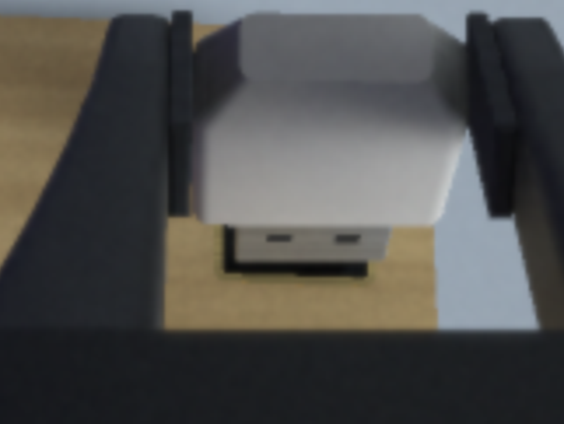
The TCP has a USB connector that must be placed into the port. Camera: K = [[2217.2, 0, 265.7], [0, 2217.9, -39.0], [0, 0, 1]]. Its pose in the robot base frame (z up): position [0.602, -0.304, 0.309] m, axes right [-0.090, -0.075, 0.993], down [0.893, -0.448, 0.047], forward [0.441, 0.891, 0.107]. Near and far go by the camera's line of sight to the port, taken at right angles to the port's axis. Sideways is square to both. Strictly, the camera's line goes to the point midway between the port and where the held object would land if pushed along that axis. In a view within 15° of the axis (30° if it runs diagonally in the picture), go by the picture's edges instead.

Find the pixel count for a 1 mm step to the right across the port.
11.9

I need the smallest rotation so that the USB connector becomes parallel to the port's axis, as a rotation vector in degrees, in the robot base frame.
[-3, 4, -1]

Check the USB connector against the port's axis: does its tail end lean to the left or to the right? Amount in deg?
4° left

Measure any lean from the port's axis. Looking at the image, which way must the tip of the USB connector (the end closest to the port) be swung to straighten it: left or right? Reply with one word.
left

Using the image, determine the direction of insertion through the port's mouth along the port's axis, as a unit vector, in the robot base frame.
[0.80, 0.60, 0.00]

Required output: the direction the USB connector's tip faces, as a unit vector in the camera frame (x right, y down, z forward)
[-0.03, 0.44, 0.90]

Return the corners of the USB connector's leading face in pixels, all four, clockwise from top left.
(234, 208), (383, 209), (384, 262), (234, 262)

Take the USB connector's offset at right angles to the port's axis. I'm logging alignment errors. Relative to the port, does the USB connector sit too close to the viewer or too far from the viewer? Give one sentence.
It sits too close to the viewer.

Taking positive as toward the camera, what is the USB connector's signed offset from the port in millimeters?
+1.8 mm

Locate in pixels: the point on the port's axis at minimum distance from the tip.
(308, 213)

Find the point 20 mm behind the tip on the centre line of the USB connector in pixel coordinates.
(322, 142)

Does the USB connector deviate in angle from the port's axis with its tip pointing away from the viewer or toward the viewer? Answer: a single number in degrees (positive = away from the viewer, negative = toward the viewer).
2

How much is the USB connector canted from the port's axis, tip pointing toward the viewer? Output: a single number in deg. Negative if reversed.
-2

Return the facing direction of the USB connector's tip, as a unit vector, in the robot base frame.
[0.79, 0.60, 0.09]

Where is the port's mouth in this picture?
(295, 248)

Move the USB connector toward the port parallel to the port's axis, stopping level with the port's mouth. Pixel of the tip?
(295, 270)

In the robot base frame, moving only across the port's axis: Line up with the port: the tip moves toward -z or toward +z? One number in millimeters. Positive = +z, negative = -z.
0.0

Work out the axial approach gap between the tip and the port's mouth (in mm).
8.5

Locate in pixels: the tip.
(309, 235)
